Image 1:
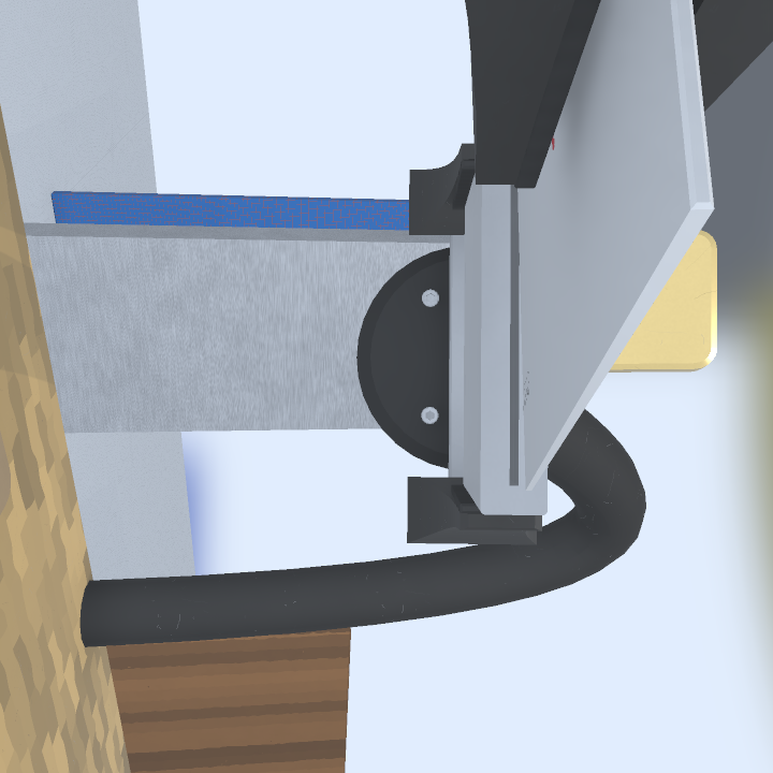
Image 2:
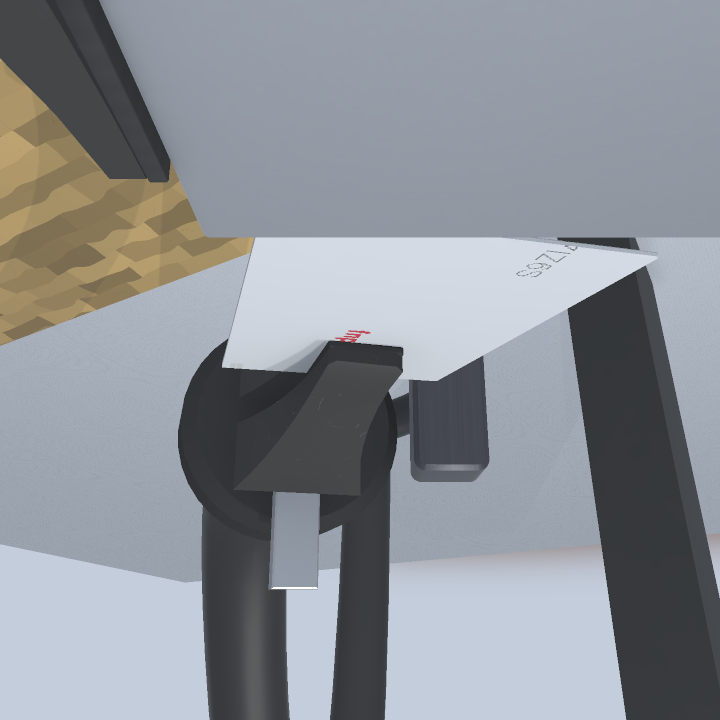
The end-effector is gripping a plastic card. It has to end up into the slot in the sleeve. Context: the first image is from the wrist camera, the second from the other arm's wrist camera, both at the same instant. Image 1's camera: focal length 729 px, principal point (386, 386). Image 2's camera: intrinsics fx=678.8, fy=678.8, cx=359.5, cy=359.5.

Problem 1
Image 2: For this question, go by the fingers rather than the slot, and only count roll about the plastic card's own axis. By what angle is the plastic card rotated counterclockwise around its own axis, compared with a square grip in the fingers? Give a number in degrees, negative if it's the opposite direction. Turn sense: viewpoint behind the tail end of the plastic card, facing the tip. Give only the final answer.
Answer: -1

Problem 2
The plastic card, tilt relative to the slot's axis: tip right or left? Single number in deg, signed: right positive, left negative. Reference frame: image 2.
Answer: 15

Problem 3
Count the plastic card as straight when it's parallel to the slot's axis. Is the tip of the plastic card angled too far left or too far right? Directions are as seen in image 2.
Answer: Too far right

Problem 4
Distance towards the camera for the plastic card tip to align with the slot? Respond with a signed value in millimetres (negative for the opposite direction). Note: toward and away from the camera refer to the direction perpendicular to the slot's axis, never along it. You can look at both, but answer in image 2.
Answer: -0.2
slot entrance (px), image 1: (514, 328)
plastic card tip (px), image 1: (523, 323)
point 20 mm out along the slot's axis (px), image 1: (534, 315)
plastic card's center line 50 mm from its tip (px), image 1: (562, 142)
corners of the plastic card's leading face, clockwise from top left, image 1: (517, 182), (522, 182), (531, 481), (525, 481)
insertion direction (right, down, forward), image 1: [0.03, 0.02, 1.00]
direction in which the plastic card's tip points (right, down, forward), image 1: [0.11, 0.27, 0.96]
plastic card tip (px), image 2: (475, 232)
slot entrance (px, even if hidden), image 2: (488, 192)
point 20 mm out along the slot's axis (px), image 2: (463, 268)
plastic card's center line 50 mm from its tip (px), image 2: (371, 334)
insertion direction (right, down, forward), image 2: [0.00, -0.31, -0.95]
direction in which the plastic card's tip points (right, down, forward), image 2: [0.25, -0.23, -0.94]
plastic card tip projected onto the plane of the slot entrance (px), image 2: (488, 193)
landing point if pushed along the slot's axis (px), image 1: (515, 328)

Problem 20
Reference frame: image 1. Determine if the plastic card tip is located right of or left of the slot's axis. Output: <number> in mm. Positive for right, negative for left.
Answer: 0.2
